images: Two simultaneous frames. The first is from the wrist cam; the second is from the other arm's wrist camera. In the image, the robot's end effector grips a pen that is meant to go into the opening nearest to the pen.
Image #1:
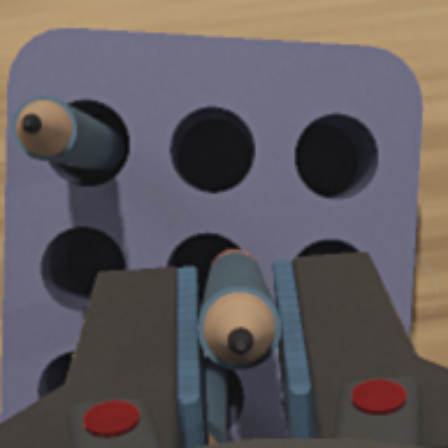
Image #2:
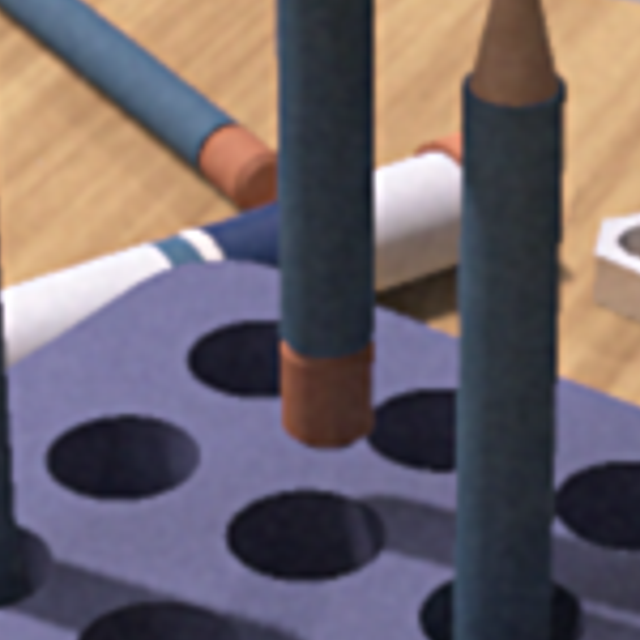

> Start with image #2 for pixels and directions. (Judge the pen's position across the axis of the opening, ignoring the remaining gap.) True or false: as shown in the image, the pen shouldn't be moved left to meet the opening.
False
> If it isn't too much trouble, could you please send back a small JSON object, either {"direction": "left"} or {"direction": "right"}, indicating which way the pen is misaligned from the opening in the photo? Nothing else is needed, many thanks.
{"direction": "right"}
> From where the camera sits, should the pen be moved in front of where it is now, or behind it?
in front
